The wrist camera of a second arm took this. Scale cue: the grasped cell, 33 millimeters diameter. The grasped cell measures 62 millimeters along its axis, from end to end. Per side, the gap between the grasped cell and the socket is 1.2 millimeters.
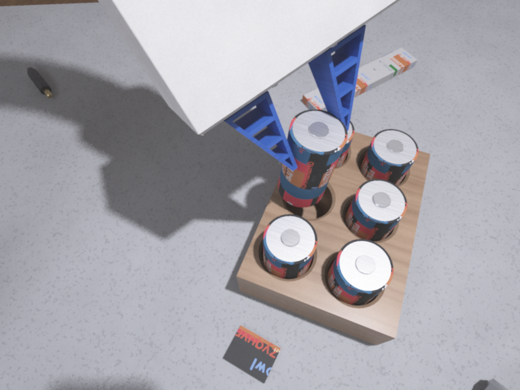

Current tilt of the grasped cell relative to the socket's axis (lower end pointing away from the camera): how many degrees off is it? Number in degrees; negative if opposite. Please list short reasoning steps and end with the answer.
If it were straight, the grasped cell would be seen about 31° from end-on
It's seen about 33° from end-on
Its back end leans 33 - 31 = 2° away from the camera, so its lower end points toward the camera
=> -2
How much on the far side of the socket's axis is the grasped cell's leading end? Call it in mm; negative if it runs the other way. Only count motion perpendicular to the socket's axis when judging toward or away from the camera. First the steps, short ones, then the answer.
Lower end at (300, 187), socket at (308, 196)
Gap along the axis ≈ 9.0 mm
Pushed straight in, it lands at (299, 193)
Its miss has a component of 0.8 px away from the camera
Scale that way ≈ 1.18 px/mm
Offset = 0.8 / 1.18 = 0.7 mm
=> 0.7
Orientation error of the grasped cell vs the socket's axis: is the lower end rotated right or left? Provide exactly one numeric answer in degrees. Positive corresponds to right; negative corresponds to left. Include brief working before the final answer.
Lower end at (300, 187)
50 mm back along its center line: (314, 143)
If it were straight, that would be at (308, 144)
The difference has a component of 5.6 px right
At about 1.71 px/mm, that's 5.6 / 1.71 = 3.3 mm
Its back end leans asin(3.3 / 50) = 4° that way, so its lower end points left
=> -4
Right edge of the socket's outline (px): (332, 201)
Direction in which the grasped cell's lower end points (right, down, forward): [-0.07, 0.50, 0.86]
